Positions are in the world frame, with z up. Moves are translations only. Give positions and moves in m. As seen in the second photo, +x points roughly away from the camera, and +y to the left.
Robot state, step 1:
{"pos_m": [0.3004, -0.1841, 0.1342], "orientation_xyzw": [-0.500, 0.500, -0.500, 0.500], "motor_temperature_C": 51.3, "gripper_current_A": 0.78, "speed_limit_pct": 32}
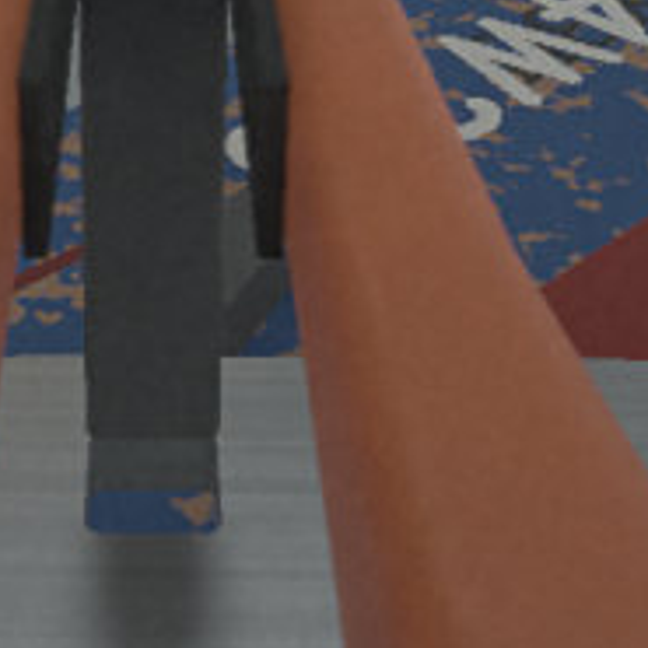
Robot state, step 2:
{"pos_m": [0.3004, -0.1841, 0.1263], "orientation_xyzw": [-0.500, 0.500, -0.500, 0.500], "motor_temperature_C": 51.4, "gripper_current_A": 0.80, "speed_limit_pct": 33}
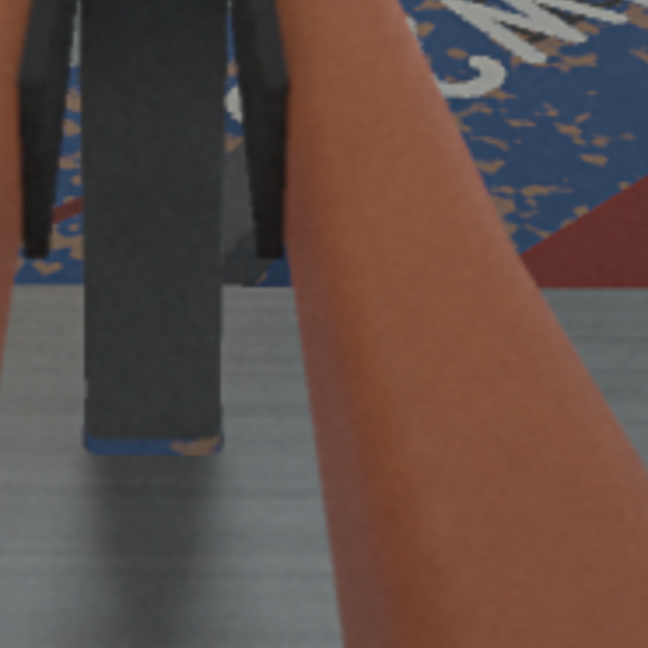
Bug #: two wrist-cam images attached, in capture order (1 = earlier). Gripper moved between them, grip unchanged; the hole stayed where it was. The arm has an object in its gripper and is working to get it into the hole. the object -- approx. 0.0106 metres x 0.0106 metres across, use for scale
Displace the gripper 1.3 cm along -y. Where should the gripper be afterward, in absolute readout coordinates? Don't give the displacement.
[0.3004, -0.1971, 0.1263]
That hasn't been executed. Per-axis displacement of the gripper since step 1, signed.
[0.0000, 0.0000, -0.0079]
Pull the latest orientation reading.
[-0.500, 0.500, -0.500, 0.500]
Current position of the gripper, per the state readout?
[0.3004, -0.1841, 0.1263]
